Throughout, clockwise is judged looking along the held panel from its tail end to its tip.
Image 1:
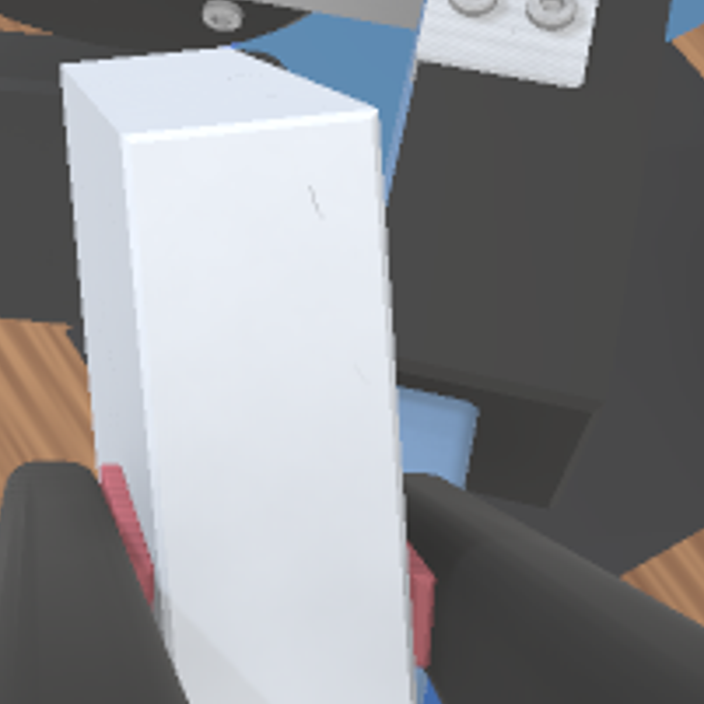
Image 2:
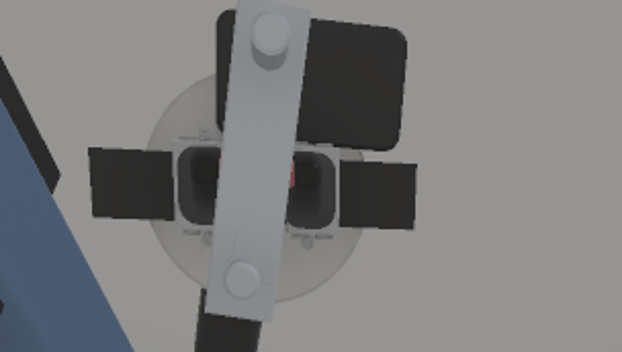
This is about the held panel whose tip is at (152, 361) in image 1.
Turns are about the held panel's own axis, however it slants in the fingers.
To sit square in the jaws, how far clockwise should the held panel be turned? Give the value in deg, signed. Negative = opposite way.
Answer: 8
